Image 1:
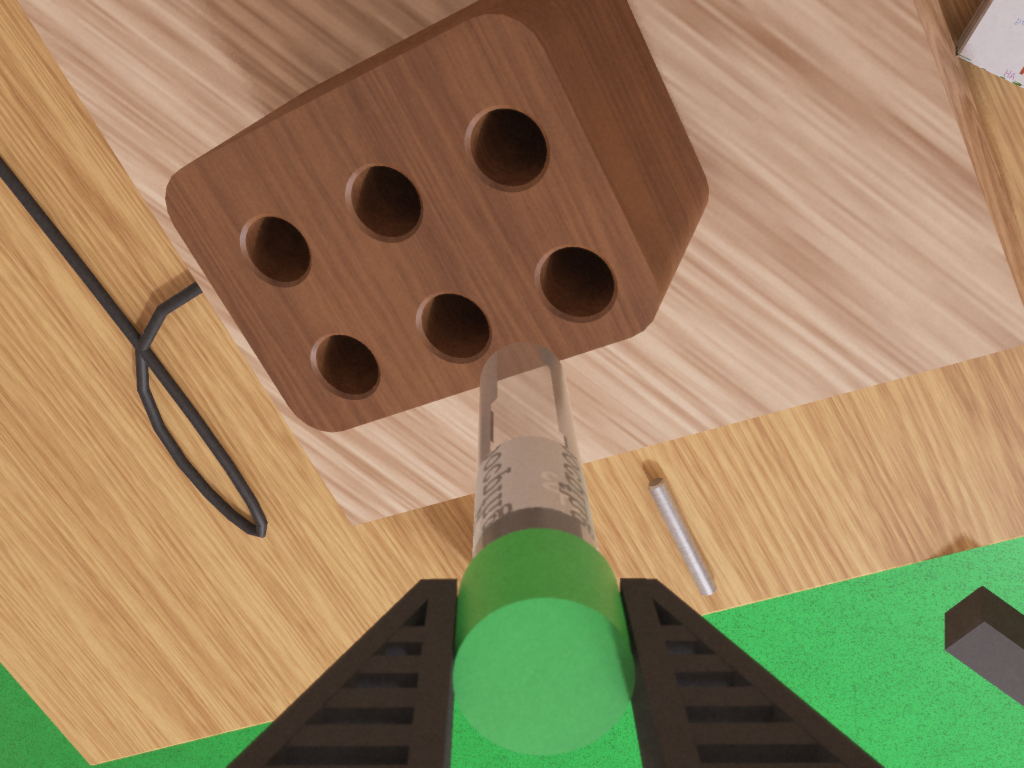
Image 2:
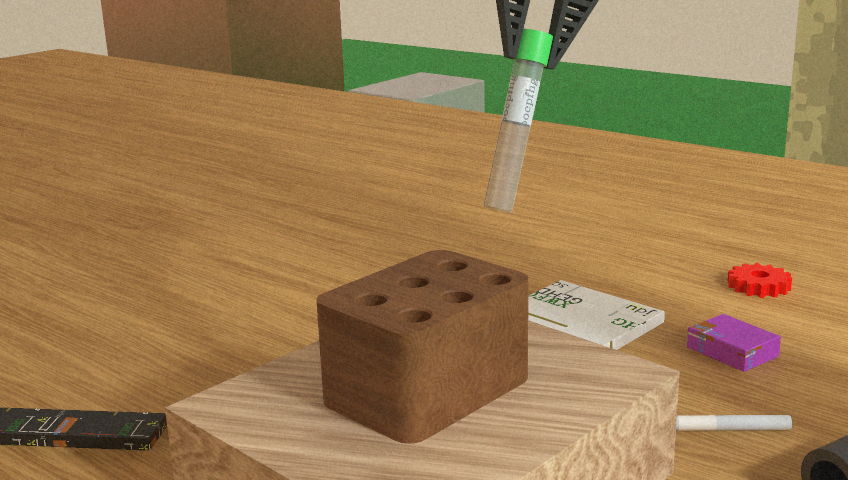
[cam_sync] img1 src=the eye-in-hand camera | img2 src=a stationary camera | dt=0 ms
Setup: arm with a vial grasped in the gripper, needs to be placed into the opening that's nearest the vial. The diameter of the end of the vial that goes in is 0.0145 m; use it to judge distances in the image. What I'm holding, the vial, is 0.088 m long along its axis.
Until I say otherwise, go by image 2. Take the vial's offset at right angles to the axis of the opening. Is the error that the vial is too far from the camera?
No

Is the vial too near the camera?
Yes

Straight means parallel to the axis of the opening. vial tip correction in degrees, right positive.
12

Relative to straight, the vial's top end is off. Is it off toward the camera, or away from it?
away

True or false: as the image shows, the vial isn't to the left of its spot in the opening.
True
